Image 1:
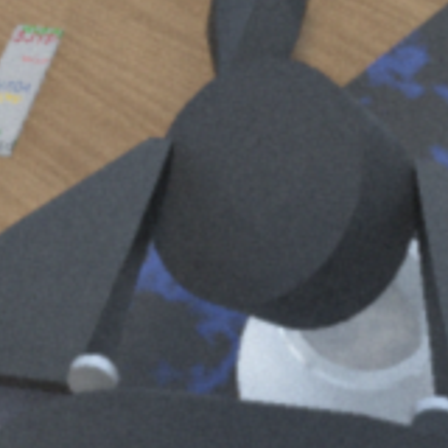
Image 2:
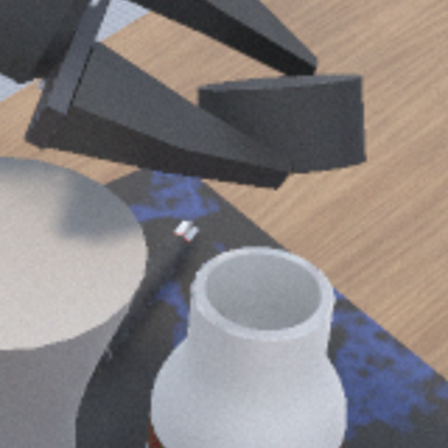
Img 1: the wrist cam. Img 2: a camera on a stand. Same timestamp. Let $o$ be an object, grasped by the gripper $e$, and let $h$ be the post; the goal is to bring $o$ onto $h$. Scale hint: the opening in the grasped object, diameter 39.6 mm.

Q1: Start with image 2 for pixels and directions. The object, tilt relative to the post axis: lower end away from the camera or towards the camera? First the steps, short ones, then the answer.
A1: If it were straight, the object would be seen about 52° from end-on
It's seen about 84° from end-on
Its rear end leans 84 - 52 = 32° away from the camera, so its lower end points towards the camera
=> towards
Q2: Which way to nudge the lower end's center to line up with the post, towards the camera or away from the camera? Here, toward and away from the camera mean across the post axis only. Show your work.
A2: Image 2: lower end at (283, 165), post at (263, 291)
Image 1: lower end at (310, 209), post at (359, 295)
Let g be the gap along the axis, d the offset away from image 2's camera, and s the offset to the right in image 2
s ≈ 1.3 mm
In image 2 it looks 33.5 mm out along the axis: 0.75 g + 0.66 d = 33.5
In image 1 it looks -11.9 mm across the axis (right is positive): -0.97 d - 0.23 s = -11.9
Solving: g = 34.1 mm, d = 12.0 mm
=> towards
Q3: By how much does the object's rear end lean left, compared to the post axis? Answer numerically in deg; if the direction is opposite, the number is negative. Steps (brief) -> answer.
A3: Lower end at (283, 165)
20 mm back along its center line: (279, 90)
If it were straight, that would be at (291, 104)
The difference has a component of 14.2 px left
At about 3.9 px/mm, that's 14.2 / 3.9 = 3.6 mm
Its rear end leans asin(3.6 / 20) = 10° that way, so its lower end points right
=> 10
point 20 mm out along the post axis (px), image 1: (368, 253)
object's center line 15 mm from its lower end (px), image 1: (269, 186)
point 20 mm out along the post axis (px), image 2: (270, 234)
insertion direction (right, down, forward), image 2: [0.01, 0.75, 0.66]
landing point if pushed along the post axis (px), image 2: (271, 263)
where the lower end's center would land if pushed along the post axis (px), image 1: (304, 287)
